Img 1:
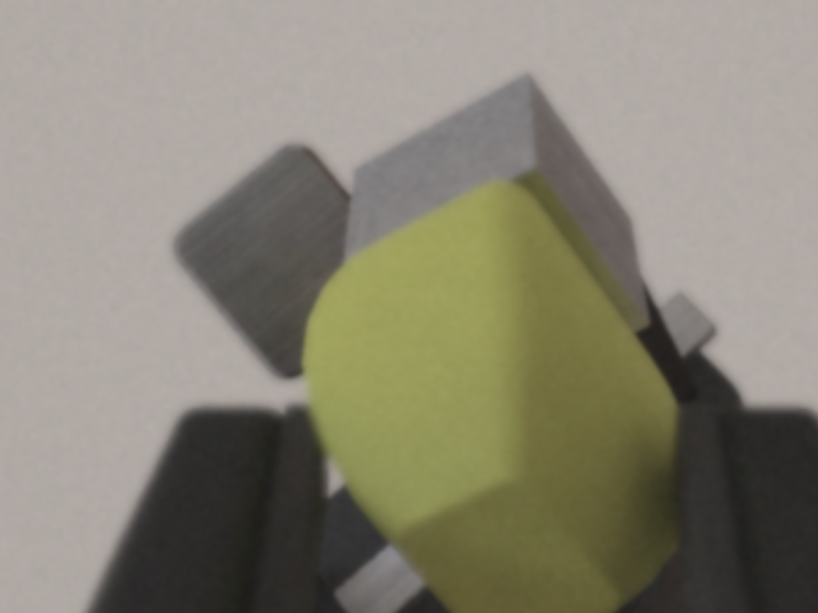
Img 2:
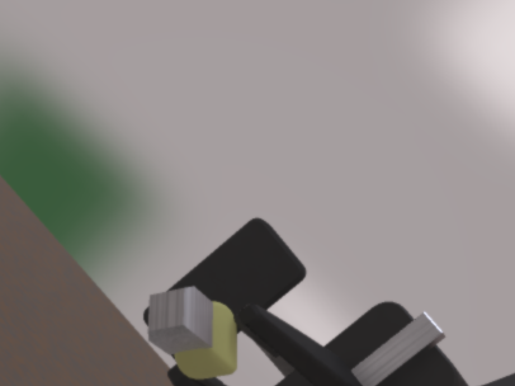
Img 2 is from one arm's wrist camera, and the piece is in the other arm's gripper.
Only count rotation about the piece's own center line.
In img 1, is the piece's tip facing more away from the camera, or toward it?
Away

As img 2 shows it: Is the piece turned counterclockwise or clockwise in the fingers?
Clockwise

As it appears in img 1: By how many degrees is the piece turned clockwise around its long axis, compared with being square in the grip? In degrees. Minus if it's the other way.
-32

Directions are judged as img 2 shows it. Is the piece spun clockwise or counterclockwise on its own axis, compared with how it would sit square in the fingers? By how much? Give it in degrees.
32° clockwise
